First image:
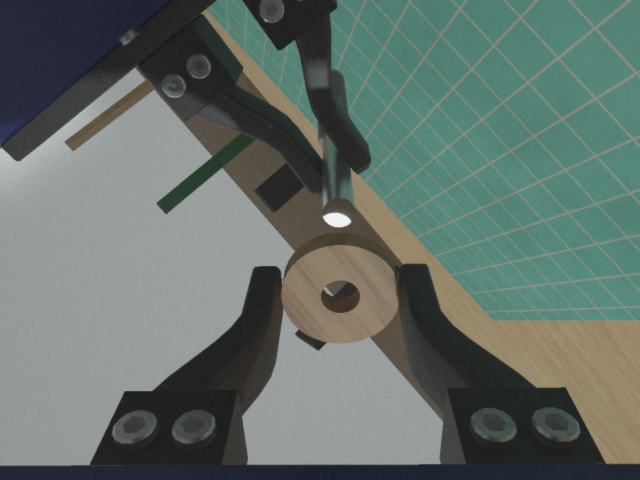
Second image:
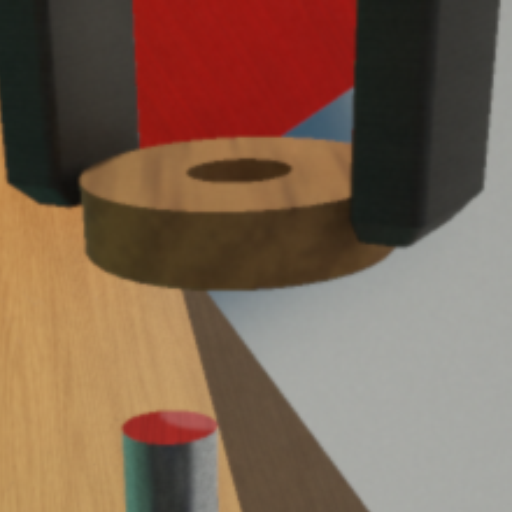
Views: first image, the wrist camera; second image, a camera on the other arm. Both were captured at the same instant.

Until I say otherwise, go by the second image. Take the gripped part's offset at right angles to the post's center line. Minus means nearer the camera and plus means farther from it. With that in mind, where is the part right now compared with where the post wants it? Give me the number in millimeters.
+9 mm

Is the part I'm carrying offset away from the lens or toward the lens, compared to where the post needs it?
It's offset away from the lens.

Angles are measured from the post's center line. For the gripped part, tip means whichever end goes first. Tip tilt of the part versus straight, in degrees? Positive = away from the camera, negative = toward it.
+3.2°

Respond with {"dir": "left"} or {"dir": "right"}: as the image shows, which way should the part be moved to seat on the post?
{"dir": "left"}
